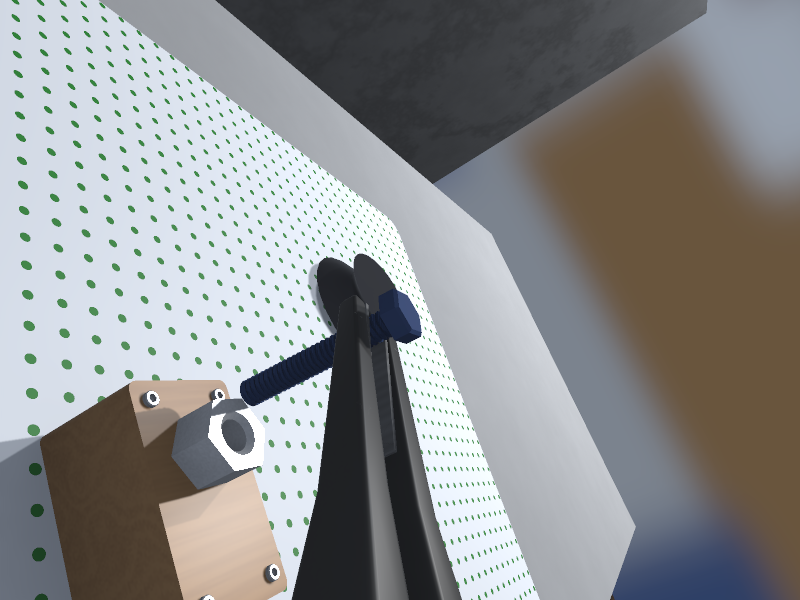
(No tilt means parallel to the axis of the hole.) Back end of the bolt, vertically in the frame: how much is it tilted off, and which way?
2°, down
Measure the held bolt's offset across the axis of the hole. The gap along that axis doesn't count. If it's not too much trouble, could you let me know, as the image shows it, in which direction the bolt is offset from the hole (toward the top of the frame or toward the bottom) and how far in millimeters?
Toward the top of the frame, 8.0 mm
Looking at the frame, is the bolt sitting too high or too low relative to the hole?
Too high
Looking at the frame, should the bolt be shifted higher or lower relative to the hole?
Lower
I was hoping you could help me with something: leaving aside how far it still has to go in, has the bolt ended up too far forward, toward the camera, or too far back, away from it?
back
